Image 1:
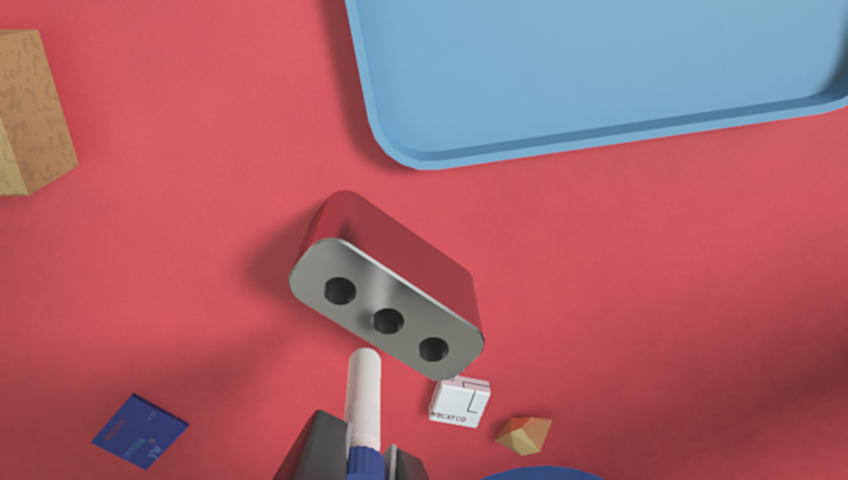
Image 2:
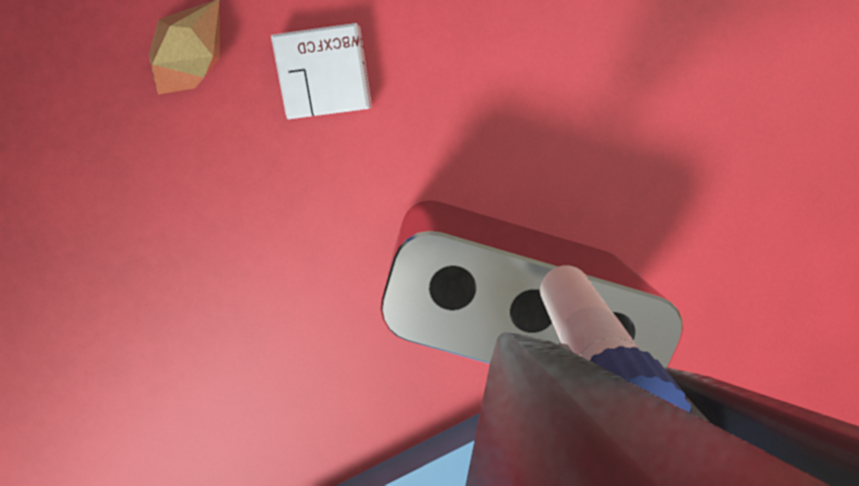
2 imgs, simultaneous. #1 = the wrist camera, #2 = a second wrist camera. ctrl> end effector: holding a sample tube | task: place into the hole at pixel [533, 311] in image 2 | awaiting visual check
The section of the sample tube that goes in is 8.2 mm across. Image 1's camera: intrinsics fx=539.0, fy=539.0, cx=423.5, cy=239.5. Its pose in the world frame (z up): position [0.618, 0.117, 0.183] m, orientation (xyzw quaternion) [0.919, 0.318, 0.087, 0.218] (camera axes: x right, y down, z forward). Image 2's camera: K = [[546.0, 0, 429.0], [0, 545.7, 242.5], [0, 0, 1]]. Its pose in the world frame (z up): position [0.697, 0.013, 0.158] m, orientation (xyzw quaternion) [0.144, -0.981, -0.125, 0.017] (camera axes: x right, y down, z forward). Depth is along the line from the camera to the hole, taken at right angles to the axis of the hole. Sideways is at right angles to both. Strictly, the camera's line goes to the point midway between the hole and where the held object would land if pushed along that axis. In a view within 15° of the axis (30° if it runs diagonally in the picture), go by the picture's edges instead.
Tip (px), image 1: (365, 358)
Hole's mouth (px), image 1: (387, 321)
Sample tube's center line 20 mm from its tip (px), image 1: (362, 415)
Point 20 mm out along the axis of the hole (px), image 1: (384, 370)
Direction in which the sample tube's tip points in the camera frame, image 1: [-0.07, -0.46, 0.89]
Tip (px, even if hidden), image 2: (563, 286)
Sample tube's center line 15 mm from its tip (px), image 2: (583, 321)
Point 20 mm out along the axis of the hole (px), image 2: (556, 359)
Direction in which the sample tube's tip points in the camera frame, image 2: [0.05, -0.26, 0.96]
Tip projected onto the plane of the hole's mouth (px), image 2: (553, 271)
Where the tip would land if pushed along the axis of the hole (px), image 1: (367, 339)
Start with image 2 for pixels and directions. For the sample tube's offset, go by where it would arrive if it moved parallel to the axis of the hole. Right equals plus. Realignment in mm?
-6.9 mm
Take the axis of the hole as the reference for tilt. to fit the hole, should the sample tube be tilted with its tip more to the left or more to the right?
left
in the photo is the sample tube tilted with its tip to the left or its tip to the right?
right
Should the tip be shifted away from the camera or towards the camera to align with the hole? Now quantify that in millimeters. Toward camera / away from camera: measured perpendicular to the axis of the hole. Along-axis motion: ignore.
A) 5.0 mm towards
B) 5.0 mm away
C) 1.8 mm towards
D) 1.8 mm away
B
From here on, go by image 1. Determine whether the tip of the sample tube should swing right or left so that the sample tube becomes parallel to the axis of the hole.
Right
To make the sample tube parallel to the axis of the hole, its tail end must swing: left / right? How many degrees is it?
3° left
